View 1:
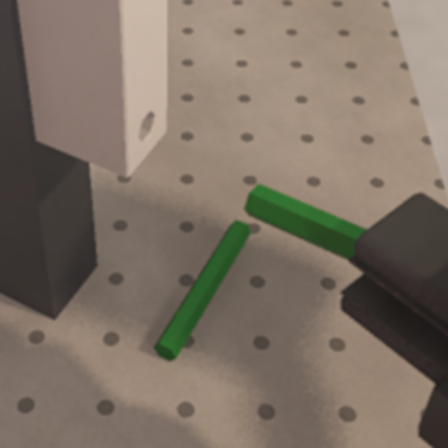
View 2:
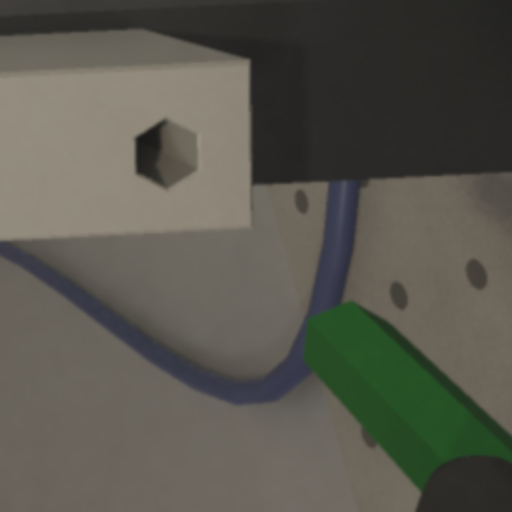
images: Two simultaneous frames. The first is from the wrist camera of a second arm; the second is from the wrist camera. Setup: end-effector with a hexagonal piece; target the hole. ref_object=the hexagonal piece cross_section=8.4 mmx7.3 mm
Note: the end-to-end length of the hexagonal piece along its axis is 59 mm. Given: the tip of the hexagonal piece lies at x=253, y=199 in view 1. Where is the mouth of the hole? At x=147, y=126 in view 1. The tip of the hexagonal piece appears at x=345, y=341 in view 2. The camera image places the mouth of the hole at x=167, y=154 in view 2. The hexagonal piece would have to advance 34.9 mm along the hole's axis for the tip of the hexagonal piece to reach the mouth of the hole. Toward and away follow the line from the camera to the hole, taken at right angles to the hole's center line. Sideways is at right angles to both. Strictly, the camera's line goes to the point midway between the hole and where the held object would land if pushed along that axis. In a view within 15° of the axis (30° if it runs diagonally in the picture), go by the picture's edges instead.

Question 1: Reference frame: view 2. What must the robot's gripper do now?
Swing the hexagonal piece's tail end 9.9° up in the image, pivoting on its tip. Turn it 2.9° counterclockwise, as seen from its tail end. Move the hexagonal piece 8.4 mm up in the image and 5.1 mm closer to the camera. Then guide it straight in.
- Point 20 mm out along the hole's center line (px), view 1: x=215, y=152
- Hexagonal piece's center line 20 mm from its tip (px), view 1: x=328, y=232
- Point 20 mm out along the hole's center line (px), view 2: x=257, y=197
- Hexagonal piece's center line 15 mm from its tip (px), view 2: x=436, y=433
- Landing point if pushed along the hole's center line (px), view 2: x=169, y=233
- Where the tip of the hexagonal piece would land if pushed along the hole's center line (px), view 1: x=127, y=149

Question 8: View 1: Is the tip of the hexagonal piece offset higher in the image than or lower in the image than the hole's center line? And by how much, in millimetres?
Lower, 7.3 mm

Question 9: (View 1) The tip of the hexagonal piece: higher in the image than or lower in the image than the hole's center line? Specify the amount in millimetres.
Lower, 7.3 mm
